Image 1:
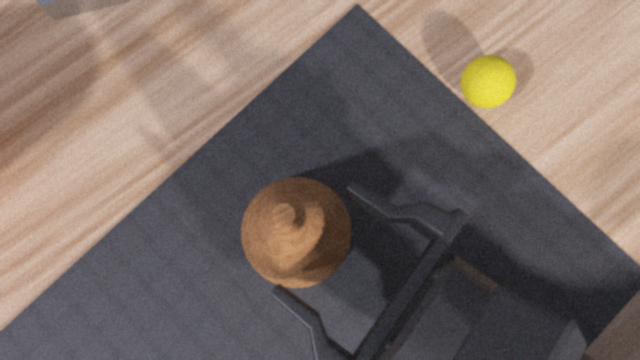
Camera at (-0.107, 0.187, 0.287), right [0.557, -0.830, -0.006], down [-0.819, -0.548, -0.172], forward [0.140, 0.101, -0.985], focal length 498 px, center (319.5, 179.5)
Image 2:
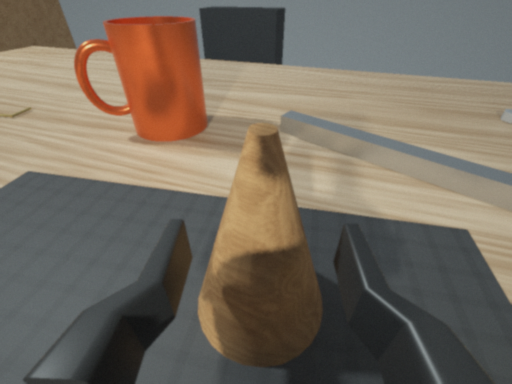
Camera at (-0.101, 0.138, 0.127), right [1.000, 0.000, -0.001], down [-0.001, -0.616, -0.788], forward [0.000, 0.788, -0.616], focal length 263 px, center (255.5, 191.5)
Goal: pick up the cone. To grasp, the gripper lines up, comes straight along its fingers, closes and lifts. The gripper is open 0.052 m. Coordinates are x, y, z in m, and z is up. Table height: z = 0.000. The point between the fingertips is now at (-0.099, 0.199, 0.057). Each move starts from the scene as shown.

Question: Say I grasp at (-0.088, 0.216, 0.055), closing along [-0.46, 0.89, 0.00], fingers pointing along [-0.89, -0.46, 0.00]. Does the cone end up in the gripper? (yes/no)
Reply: no

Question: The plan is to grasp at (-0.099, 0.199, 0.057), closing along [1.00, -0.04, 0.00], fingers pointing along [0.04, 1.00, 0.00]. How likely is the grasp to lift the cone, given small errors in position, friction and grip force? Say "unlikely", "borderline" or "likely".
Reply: unlikely
